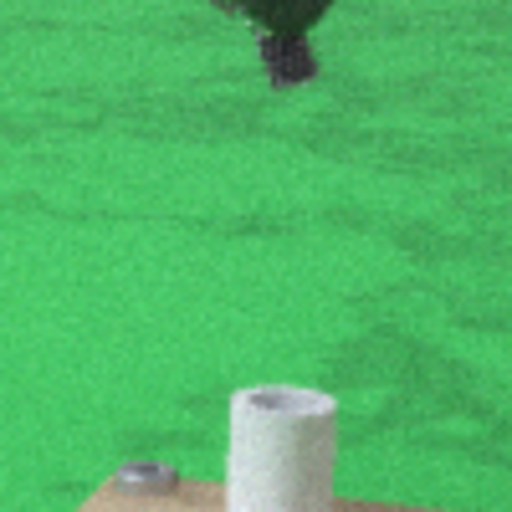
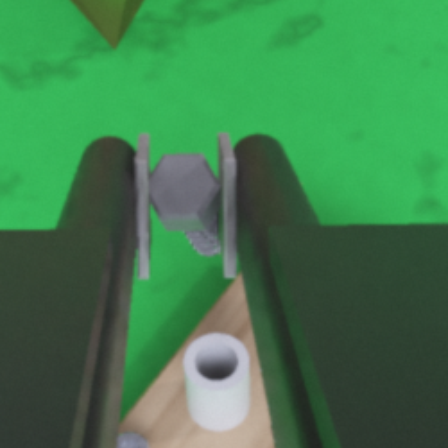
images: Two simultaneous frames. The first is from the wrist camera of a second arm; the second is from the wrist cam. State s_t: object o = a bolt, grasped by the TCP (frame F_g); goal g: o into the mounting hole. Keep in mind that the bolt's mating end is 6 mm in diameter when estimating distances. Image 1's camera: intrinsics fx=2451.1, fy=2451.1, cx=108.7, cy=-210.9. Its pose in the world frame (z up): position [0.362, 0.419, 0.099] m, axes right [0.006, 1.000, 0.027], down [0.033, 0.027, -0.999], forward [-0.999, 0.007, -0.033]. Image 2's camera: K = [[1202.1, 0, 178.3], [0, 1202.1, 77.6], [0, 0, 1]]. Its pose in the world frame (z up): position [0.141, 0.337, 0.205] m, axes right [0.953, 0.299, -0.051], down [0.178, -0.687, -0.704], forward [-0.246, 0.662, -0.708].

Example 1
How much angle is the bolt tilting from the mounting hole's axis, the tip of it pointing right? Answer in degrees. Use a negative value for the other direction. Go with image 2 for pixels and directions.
+9

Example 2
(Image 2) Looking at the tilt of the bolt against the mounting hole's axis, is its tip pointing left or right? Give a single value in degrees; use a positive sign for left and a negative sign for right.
-9

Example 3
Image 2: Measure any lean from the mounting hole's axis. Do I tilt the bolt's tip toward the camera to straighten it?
Yes.

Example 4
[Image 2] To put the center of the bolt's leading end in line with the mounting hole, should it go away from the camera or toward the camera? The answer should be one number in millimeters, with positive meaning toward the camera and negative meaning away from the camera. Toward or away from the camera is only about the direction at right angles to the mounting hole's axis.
+0.4
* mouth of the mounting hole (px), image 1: [283, 401]
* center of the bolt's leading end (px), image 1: [296, 82]
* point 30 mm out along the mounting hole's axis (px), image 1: [291, 118]
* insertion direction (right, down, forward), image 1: [-0.03, 1.00, 0.03]
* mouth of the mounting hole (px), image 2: [216, 361]
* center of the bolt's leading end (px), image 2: [210, 237]
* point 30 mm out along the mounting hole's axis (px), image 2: [210, 255]
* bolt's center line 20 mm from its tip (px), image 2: [184, 191]
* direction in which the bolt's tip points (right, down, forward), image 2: [0.20, 0.43, 0.88]
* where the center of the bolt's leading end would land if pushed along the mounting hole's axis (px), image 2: [216, 359]
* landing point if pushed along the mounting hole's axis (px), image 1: [287, 401]
